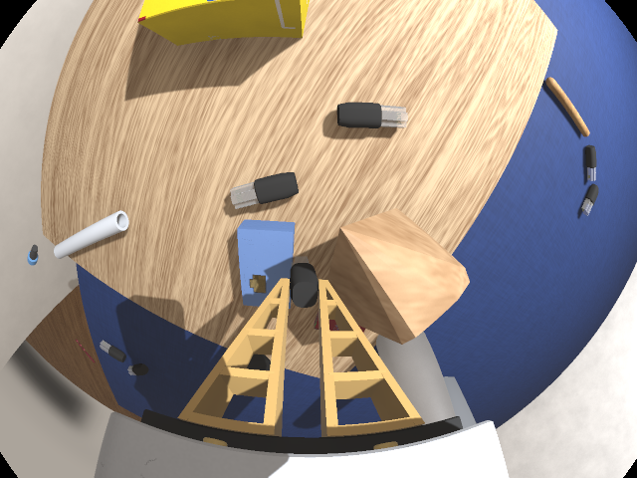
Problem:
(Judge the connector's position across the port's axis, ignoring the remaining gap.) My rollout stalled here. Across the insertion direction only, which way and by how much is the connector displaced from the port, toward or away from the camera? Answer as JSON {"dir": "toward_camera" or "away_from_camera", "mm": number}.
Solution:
{"dir": "toward_camera", "mm": 21.1}
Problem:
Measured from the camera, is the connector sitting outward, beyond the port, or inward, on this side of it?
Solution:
Inward
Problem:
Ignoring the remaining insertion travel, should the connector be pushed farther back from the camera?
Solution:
Yes.
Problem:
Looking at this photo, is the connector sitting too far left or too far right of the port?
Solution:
It's sitting too far right.
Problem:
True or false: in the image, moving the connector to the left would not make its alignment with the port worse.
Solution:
True
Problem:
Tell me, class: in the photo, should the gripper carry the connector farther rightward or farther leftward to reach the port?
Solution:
It should carry it farther leftward.
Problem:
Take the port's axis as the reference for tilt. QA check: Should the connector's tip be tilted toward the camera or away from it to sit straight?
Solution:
The tip should be tilted 11.7° toward the camera.
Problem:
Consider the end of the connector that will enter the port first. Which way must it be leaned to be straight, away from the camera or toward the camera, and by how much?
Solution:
Toward the camera, 11.7°
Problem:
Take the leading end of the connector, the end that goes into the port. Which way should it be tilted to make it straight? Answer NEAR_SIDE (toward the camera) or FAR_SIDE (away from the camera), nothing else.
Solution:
NEAR_SIDE
